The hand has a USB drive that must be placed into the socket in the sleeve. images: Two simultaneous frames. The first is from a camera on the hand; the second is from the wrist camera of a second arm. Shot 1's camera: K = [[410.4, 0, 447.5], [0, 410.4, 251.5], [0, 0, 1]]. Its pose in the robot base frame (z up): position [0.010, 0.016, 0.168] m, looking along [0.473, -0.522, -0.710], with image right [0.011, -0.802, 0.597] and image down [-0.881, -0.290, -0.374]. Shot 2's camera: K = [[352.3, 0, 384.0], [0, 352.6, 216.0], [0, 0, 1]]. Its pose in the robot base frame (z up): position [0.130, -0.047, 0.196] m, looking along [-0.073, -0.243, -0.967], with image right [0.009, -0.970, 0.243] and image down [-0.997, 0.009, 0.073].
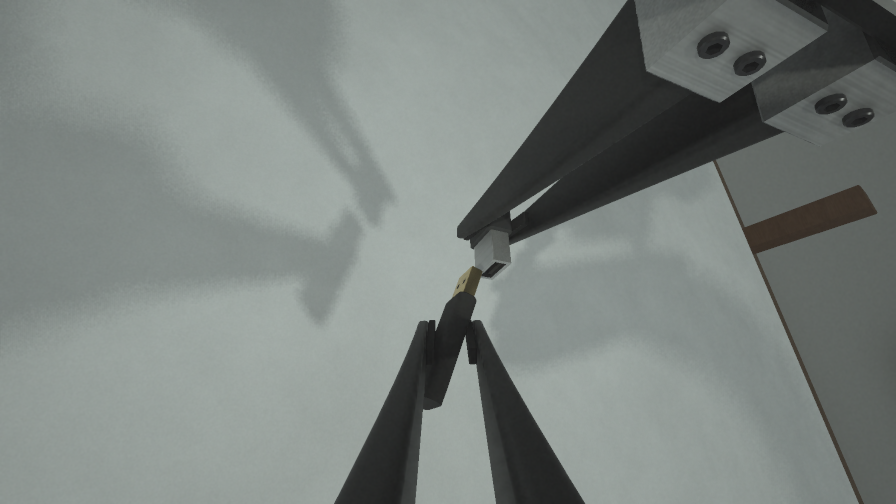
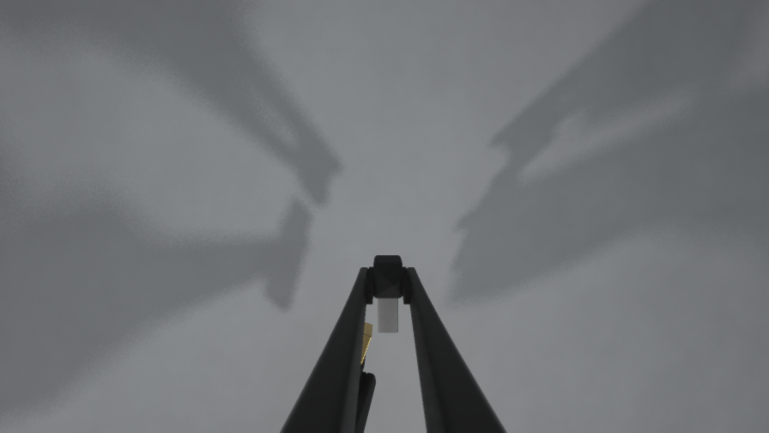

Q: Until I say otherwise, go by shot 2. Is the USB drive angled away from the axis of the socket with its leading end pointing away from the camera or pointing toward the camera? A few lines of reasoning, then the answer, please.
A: Leading end at (367, 328)
10 mm back along its center line: (358, 351)
If it were straight, that would be at (367, 353)
The difference has a component of 0.6 px away from the camera
At about 1.05 px/mm, that's 0.6 / 1.05 = 0.6 mm
Its back end leans asin(0.6 / 10) = 3° that way, so its leading end points toward the camera
Answer: toward
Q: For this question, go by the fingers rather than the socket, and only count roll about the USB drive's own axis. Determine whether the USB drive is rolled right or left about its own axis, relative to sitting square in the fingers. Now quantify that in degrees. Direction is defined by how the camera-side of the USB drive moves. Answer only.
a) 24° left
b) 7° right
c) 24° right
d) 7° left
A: c
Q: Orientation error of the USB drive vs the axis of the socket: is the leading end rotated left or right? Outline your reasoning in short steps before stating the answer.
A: Leading end at (367, 328)
10 mm back along its center line: (358, 351)
If it were straight, that would be at (367, 353)
The difference has a component of 8.4 px left
At about 2.5 px/mm, that's 8.4 / 2.5 = 3.4 mm
Its back end leans asin(3.4 / 10) = 20° that way, so its leading end points right
Answer: right
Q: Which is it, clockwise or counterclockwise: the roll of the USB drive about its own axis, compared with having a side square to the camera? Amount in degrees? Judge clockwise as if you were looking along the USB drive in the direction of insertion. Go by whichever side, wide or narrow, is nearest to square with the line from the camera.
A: 5° clockwise
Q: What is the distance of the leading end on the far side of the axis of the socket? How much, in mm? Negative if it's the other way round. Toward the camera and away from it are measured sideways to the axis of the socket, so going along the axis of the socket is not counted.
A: 2.7
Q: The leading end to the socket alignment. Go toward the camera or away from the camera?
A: toward
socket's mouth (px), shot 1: (492, 270)
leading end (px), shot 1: (470, 274)
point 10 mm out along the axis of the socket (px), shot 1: (494, 294)
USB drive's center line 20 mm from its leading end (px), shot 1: (454, 320)
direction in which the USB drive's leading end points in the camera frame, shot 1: [0.32, -0.77, 0.55]
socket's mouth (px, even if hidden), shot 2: (387, 325)
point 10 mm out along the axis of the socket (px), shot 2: (387, 350)
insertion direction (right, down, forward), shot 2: [0.00, -1.00, -0.04]
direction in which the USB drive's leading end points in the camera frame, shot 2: [0.34, -0.94, -0.08]
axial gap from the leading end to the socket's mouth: 2.1 mm
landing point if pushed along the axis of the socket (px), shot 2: (367, 323)
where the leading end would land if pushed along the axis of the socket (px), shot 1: (470, 269)
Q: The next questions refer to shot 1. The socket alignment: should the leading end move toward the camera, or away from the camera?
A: away
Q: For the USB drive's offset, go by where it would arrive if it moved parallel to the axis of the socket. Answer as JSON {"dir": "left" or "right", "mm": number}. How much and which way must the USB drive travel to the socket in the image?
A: {"dir": "right", "mm": 8.4}
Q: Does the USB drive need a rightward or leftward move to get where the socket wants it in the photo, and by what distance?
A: Rightward, 8.4 mm
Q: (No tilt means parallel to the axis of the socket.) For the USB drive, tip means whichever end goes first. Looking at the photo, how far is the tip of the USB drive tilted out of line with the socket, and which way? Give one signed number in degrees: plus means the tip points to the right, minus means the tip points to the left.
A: 19°
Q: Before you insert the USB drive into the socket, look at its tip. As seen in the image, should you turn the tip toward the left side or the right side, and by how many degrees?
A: The left side, 19 degrees
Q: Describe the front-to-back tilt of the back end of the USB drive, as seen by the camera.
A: Leaning toward the camera
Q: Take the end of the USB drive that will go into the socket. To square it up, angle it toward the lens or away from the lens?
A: Toward the lens
